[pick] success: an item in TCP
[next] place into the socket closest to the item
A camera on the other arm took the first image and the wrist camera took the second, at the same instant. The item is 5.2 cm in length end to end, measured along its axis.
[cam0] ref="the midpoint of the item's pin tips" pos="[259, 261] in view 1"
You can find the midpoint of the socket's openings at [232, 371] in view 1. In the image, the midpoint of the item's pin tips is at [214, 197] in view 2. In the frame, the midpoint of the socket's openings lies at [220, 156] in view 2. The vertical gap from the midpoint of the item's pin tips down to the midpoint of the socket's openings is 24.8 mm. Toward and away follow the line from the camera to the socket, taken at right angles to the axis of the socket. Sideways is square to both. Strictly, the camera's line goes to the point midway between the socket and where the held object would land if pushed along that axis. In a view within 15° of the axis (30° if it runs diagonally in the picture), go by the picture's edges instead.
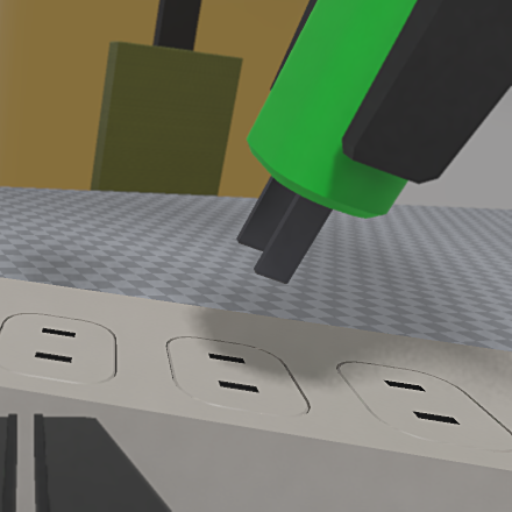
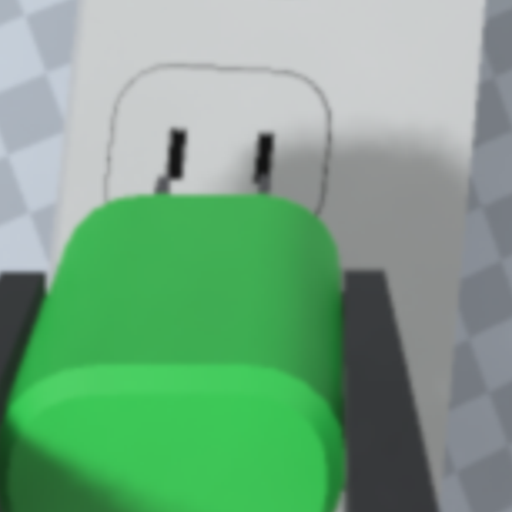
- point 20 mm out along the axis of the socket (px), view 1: [251, 279]

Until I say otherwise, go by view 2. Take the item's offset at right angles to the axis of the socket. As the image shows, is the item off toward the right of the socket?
No

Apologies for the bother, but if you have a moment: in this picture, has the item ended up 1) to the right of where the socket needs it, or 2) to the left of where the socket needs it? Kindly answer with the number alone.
2

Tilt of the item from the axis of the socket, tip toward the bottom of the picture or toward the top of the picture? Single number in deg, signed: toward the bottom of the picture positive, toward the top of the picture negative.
-13
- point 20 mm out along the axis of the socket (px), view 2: [238, 190]

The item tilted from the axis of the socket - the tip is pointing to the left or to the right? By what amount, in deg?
right, 11°

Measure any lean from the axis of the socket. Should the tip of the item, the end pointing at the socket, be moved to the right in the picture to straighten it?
No
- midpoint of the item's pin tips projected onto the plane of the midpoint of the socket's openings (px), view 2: [195, 154]
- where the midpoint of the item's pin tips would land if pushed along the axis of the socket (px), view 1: [235, 379]

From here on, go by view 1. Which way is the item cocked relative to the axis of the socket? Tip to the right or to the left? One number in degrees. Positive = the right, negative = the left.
-16

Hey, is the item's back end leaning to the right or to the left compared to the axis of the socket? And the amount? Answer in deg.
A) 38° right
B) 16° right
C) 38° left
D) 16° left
B
